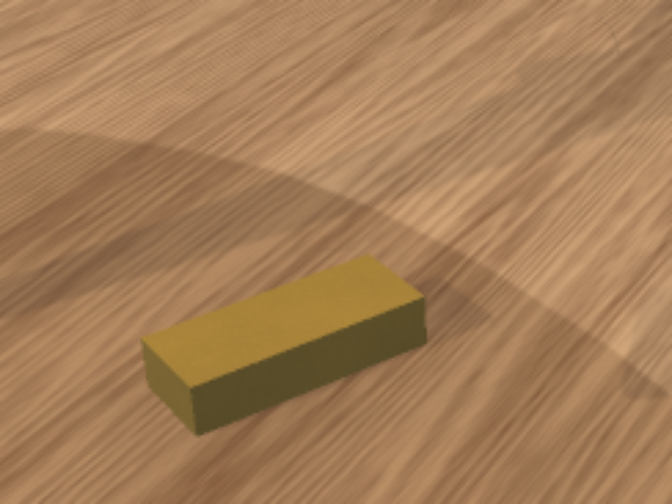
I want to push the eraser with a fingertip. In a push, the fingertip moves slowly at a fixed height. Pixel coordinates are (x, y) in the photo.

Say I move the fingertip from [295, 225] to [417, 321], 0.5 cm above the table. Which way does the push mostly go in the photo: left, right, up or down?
right

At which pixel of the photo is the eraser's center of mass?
[287, 340]

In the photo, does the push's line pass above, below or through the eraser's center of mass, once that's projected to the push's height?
Above it

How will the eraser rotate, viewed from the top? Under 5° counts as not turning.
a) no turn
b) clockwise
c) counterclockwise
b
